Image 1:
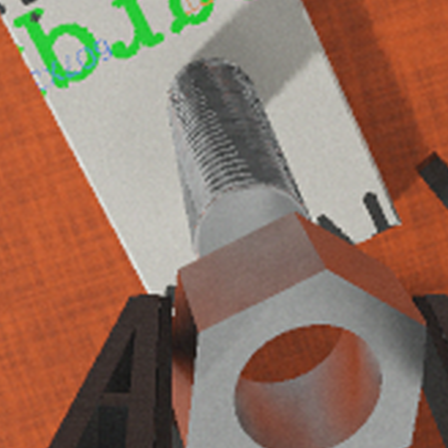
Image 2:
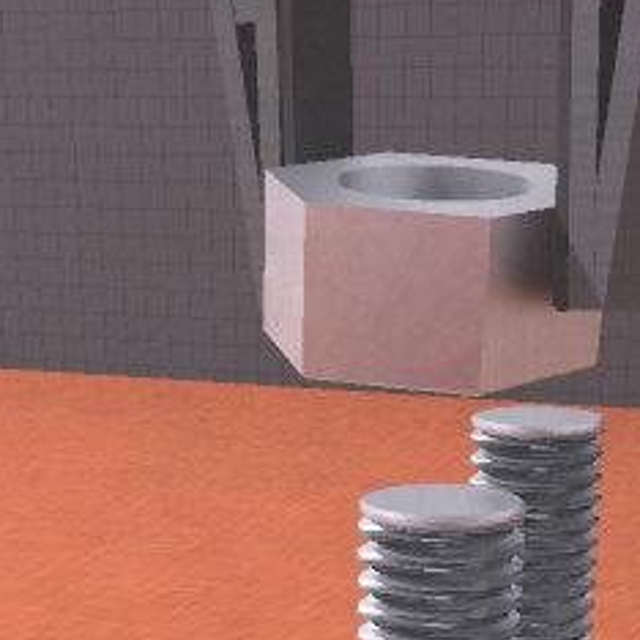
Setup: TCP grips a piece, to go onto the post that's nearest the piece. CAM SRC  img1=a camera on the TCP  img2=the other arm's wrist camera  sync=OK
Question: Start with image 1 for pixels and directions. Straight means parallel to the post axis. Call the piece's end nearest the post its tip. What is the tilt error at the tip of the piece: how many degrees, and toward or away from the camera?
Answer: 6° toward the camera
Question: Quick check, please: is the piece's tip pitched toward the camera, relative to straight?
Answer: Yes
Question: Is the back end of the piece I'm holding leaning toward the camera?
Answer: No.
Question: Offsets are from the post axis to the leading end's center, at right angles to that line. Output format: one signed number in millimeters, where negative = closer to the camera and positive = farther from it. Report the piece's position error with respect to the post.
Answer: 4.4
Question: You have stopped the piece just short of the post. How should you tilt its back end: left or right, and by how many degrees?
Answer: Left, 4°
